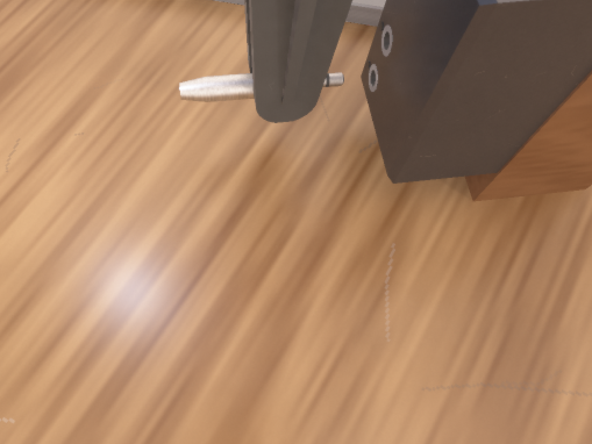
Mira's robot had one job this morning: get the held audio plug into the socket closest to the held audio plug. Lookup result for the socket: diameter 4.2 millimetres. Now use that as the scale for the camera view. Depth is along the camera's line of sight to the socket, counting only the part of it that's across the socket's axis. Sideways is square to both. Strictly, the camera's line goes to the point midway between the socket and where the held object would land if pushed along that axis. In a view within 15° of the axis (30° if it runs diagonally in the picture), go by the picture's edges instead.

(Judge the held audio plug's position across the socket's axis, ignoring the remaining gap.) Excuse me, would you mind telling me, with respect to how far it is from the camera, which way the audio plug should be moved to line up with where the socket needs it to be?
Nearer the camera
